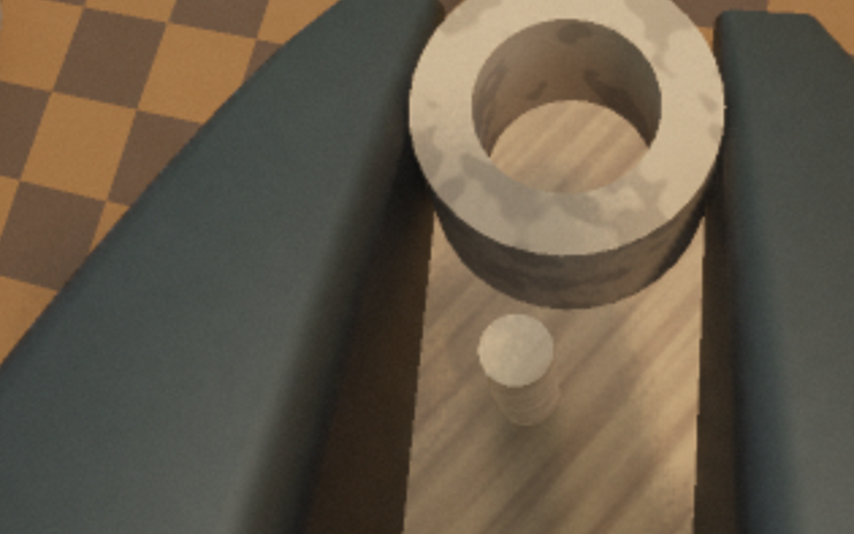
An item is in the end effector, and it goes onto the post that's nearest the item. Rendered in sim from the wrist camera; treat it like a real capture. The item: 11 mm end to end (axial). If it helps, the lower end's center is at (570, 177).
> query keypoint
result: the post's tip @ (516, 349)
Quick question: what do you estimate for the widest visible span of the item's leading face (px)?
275 px
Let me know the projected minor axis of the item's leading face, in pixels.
256 px
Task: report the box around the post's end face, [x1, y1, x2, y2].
[479, 314, 553, 386]
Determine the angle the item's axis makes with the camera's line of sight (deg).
21°
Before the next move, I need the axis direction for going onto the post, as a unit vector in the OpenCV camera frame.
[0.01, 0.43, 0.90]
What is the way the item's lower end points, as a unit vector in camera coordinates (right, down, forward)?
[0.01, 0.43, 0.90]
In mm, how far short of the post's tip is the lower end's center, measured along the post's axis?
Hard to tell from nearly end-on: about 35 to 49 mm. A look from the side would help.
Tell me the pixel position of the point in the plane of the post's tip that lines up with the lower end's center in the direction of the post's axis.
(578, 334)
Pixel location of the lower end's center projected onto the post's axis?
(479, 199)
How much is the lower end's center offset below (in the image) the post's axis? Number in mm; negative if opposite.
-1.5
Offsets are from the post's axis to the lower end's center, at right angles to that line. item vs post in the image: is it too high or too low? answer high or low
high
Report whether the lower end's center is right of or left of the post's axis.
Right
